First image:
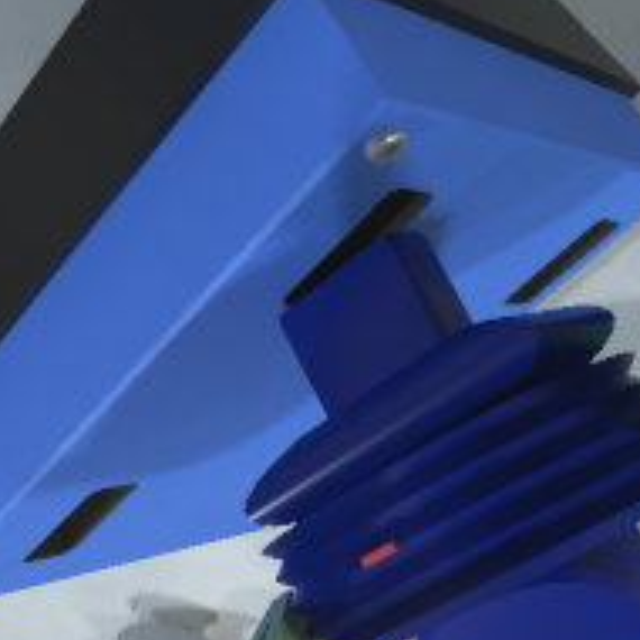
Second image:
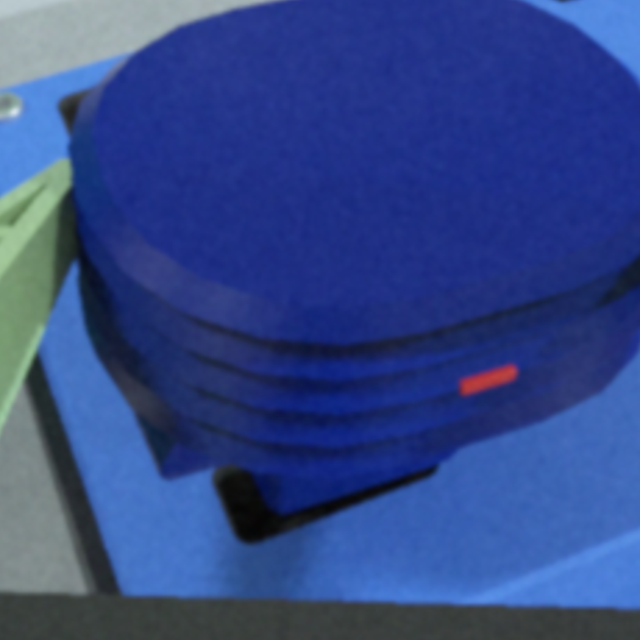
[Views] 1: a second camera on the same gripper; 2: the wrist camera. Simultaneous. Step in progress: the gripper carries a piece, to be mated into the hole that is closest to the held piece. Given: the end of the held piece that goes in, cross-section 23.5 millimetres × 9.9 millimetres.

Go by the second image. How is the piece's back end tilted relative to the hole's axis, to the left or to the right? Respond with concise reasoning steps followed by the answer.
Tip at (351, 454)
30 mm back along its center line: (369, 263)
If it were straight, that would be at (345, 286)
The difference has a component of 25.2 px to the right
At about 9.95 px/mm, that's 25.2 / 9.95 = 2.5 mm
Its back end leans asin(2.5 / 30) = 5° that way, so its tip points to the left
So: Right
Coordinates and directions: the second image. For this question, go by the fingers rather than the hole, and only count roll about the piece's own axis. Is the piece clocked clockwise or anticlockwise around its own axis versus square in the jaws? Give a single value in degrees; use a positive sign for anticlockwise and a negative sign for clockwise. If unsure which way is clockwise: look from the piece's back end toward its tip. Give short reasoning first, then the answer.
Across its tip, its midline runs from (259, 483) to (439, 427)
Square in the fingers, that would run from (253, 449) to (449, 460)
So it's rolled about 25° anticlockwise
So: 25
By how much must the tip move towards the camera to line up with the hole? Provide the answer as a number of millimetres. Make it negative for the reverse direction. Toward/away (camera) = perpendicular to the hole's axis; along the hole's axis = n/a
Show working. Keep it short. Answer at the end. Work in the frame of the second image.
The second image: tip at (351, 454), hole at (325, 470)
The first image: tip at (348, 275), hole at (357, 250)
Let g be the gap along the axis, d the offset away from the second image's camera, and s the offset to the right in the second image
s ≈ 3.0 mm
In the second image it looks 1.5 mm out along the axis: 0.54 g + 0.84 d - 0.01 s = 1.5
In the first image it looks 2.3 mm out along the axis: 0.92 g + 0.38 d + 0.05 s = 2.3
Solving: g = 2.2 mm, d = 0.4 mm
So: 0.4
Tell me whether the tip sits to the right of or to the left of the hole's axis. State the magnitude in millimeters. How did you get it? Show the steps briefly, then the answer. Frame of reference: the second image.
Tip at (351, 454), hole at (325, 470)
Gap along the axis ≈ 2.1 mm
Pushed straight in, it lands at (351, 465)
Its miss has a component of 26.4 px to the right
Scale that way ≈ 8.78 px/mm
Offset = 26.4 / 8.78 = 3.0 mm
So: 3.0 mm right
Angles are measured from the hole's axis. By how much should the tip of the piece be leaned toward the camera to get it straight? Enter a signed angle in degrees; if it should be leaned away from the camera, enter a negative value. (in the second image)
-6°
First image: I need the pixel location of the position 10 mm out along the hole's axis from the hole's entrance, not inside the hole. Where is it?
(393, 307)
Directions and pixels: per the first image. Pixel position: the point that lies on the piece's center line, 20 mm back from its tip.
(414, 399)
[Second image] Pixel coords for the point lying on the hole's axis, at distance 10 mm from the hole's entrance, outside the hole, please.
(322, 419)
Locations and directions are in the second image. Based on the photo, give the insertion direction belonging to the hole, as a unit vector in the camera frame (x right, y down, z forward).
[0.02, 0.71, 0.70]
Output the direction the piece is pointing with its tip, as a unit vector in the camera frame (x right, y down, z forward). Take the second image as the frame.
[-0.06, 0.78, 0.62]
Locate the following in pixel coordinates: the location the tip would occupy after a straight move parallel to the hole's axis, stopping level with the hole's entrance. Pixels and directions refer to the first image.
(340, 263)
